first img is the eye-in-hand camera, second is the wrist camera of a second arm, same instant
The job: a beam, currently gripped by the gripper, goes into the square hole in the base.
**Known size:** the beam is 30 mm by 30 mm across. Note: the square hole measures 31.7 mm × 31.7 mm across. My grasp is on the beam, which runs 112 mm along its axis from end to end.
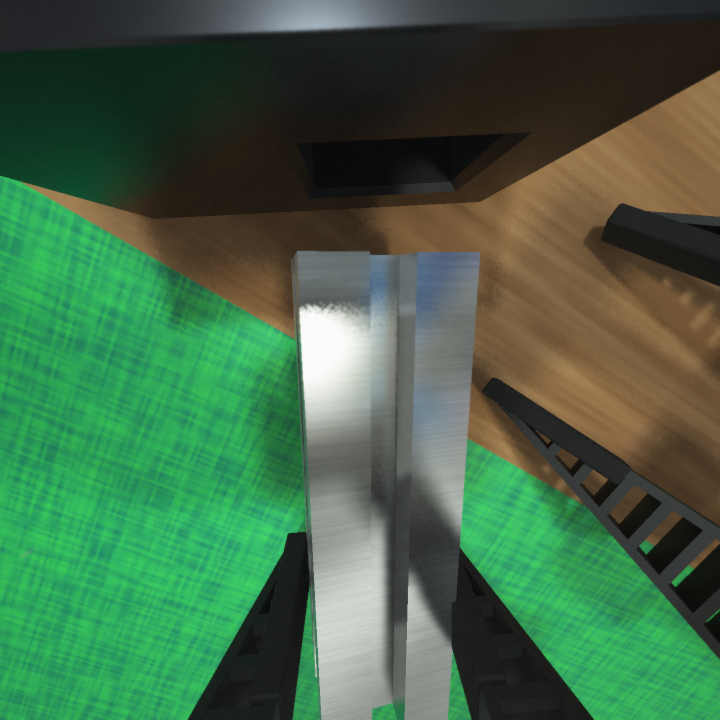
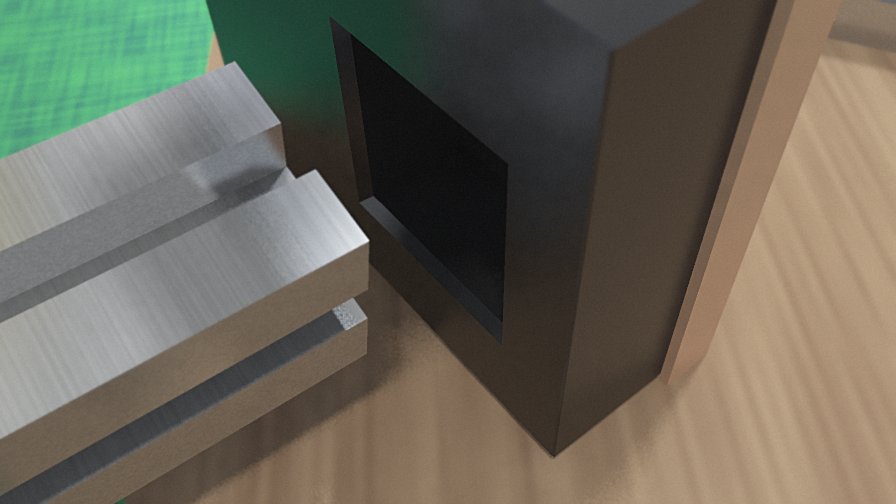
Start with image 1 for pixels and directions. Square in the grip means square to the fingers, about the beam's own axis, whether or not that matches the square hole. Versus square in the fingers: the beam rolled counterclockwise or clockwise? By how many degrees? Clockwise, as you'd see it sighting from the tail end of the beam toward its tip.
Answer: Clockwise, 11°
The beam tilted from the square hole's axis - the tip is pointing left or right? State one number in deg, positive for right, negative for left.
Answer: 2
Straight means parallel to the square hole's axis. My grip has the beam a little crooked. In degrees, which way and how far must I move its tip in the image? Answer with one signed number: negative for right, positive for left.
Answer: 2°
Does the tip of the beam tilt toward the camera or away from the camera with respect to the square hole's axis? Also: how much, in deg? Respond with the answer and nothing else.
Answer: Away, 1°
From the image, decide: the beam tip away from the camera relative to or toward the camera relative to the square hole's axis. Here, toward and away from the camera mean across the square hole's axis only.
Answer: Toward
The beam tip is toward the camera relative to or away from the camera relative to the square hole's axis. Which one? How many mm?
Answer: Toward, 1 mm
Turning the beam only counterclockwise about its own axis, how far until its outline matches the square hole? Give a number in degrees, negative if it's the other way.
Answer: 11
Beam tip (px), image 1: (370, 257)
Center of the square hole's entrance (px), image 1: (391, 174)
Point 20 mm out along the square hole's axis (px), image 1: (394, 282)
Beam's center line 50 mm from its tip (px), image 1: (370, 480)
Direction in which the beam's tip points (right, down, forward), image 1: [-0.01, -0.97, -0.24]
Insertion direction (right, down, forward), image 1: [-0.05, -0.97, -0.24]
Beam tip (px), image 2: (305, 217)
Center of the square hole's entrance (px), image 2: (418, 187)
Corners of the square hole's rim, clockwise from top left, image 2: (338, 33), (497, 166), (493, 330), (364, 201)
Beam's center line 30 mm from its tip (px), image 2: (80, 331)
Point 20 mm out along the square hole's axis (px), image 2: (290, 261)
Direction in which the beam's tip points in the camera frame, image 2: [0.81, -0.46, 0.36]
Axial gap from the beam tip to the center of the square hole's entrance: 15 mm
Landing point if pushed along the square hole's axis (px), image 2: (397, 165)
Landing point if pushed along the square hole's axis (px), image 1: (366, 174)
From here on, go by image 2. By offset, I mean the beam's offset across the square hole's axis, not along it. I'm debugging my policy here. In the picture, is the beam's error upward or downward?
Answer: Upward
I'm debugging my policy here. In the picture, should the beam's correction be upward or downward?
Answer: Downward
